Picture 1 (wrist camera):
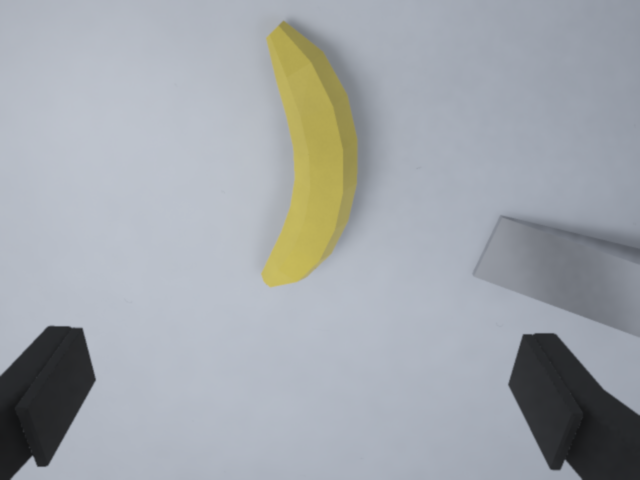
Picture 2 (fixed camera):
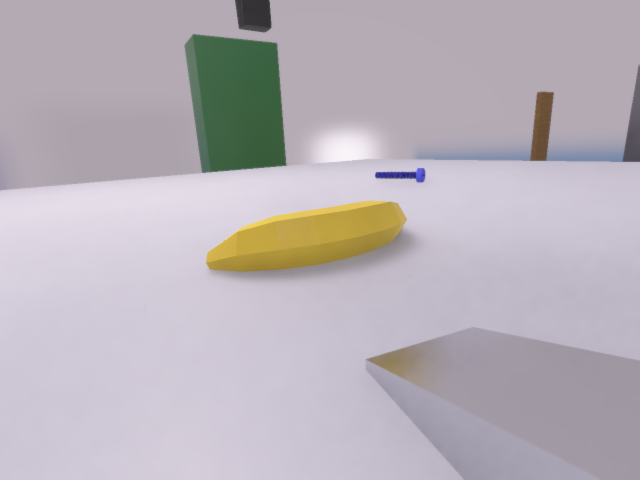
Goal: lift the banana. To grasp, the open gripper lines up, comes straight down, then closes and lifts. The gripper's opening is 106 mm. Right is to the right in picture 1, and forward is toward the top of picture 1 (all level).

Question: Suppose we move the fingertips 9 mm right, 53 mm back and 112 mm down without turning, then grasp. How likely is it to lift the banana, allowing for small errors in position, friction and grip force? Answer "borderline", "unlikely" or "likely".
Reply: borderline
